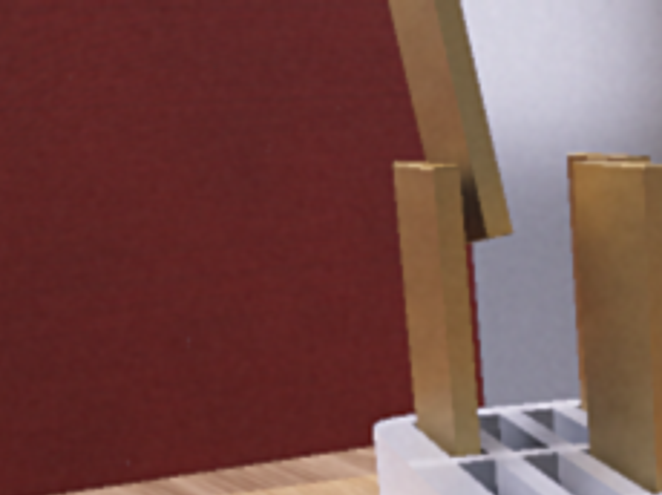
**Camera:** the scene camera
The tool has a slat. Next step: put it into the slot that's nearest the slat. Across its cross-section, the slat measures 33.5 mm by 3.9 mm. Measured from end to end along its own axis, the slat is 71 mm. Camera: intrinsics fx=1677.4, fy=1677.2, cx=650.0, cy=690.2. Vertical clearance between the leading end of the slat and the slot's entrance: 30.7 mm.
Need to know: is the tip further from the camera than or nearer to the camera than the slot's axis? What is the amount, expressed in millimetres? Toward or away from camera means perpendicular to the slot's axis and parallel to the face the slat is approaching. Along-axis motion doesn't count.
Can't tell exactly from this view: somewhere between 8.0 mm nearer and 3.0 mm further. I'd look again from closer, or from another side.
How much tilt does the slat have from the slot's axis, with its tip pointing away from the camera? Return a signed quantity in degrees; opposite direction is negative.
-4
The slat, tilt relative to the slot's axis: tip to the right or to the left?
Right
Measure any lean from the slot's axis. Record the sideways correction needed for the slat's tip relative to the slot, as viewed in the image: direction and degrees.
Left, 9°
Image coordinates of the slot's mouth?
(505, 431)
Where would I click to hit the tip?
(478, 241)
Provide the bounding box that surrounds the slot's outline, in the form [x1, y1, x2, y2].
[464, 412, 551, 451]
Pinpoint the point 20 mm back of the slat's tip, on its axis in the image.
(448, 111)
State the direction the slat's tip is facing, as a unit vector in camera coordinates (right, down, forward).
[0.21, 0.94, 0.27]
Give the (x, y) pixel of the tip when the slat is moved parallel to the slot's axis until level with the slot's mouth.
(492, 433)
